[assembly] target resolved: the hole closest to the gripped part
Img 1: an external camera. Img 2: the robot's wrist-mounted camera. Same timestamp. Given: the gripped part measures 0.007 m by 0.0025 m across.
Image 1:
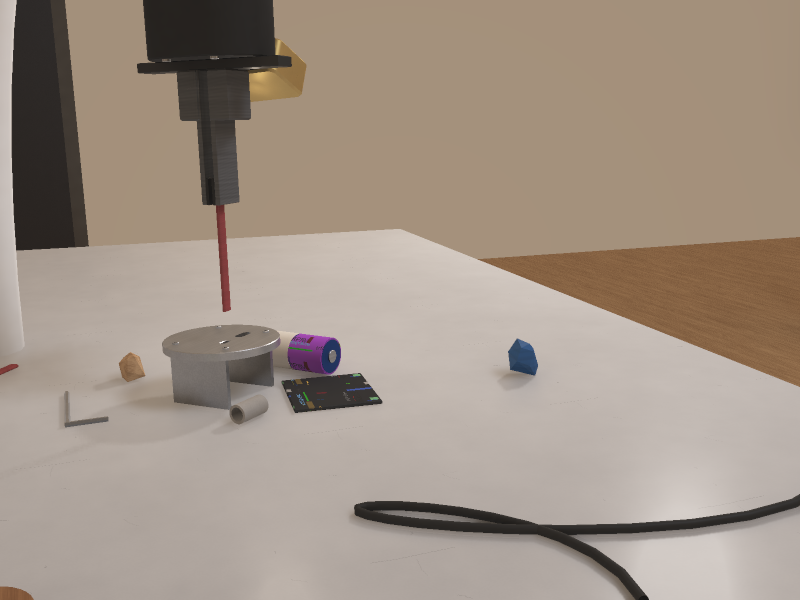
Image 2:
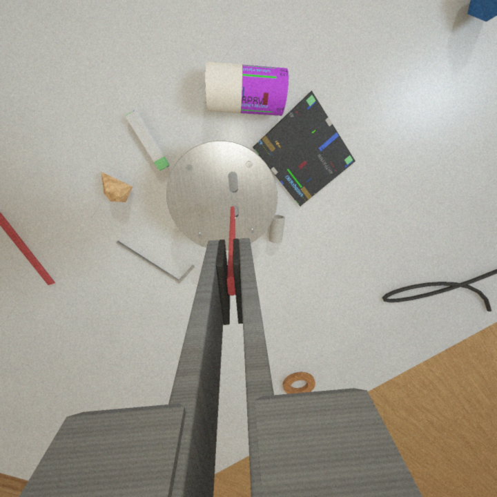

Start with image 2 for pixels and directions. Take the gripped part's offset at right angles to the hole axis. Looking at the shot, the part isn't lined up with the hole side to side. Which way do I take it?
Right
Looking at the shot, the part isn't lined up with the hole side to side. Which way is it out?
Left
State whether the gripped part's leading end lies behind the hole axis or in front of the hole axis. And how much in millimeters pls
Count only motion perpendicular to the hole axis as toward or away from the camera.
5.9 mm in front
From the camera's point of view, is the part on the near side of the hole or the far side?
The near side.
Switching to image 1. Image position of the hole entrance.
(224, 341)
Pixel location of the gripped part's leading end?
(226, 310)
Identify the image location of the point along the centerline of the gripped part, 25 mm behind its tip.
(224, 271)
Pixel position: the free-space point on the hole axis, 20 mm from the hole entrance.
(222, 311)
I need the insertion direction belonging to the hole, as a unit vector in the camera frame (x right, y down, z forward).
[0.02, 0.98, 0.20]
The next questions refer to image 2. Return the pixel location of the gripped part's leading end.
(232, 211)
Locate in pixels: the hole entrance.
(235, 212)
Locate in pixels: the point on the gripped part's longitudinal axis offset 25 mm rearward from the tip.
(232, 226)
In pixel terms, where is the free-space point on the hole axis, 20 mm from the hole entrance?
(235, 221)
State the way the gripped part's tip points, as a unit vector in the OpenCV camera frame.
[-0.06, -0.44, 0.90]
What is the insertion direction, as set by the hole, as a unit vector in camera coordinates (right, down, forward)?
[-0.06, -0.44, 0.90]
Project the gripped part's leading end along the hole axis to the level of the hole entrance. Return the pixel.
(232, 203)
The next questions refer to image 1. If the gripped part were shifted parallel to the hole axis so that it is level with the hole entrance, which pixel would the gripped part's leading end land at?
(228, 339)
